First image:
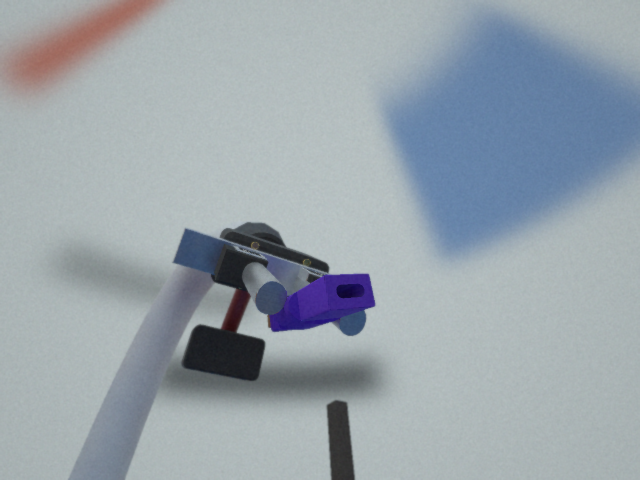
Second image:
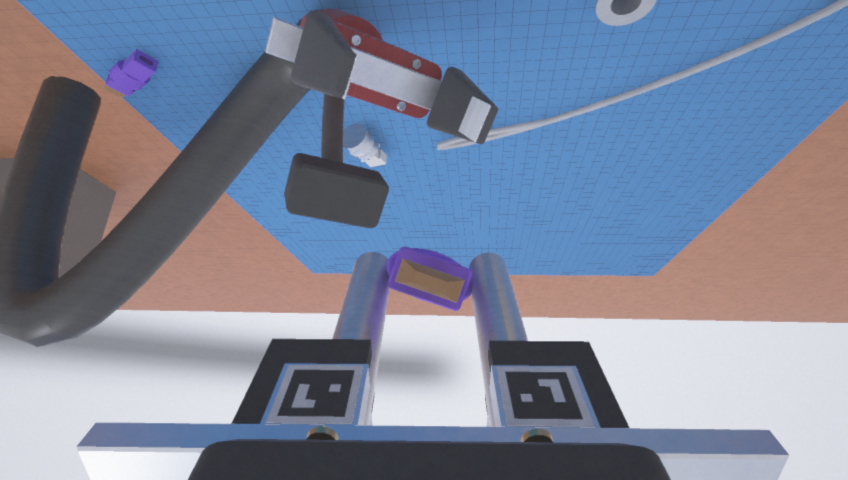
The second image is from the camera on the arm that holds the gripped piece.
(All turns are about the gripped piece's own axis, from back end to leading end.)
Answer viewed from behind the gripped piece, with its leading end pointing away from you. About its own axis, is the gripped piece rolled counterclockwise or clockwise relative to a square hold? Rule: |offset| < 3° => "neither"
Clockwise
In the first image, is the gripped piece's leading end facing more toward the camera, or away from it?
Toward
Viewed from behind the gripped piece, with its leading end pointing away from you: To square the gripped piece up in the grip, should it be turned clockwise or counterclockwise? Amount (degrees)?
19° counterclockwise
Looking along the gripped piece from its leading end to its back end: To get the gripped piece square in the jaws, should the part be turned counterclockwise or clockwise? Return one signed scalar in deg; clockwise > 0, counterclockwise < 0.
+19
